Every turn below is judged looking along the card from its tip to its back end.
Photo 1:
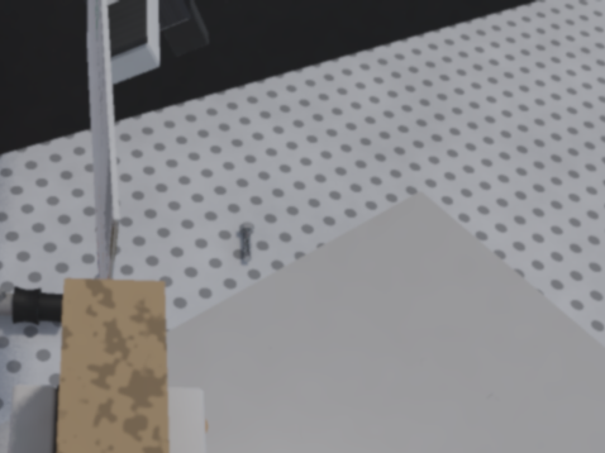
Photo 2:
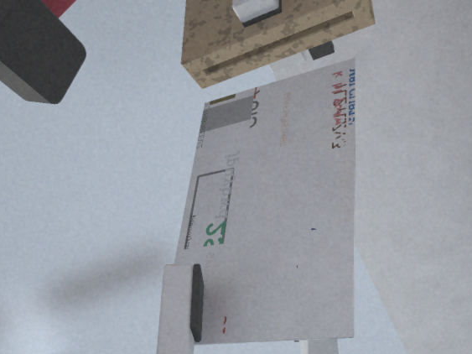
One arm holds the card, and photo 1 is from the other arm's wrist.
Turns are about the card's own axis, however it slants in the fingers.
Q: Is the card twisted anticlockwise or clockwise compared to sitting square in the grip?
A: Clockwise
